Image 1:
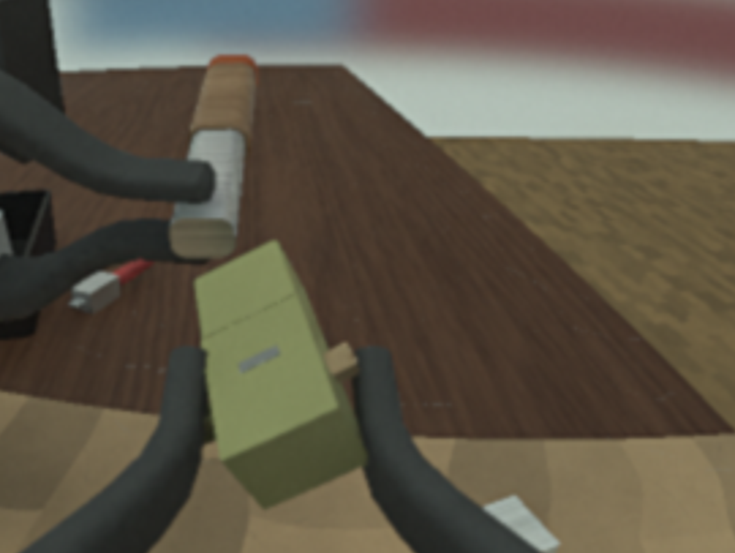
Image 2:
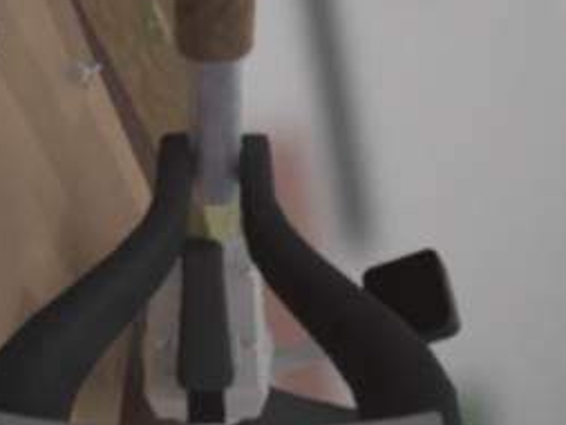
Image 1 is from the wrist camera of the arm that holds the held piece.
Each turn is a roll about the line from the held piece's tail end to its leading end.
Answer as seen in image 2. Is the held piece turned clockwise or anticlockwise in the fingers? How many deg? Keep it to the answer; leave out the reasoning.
Clockwise, 25 degrees

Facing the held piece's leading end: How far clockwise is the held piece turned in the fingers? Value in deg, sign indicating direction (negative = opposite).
25
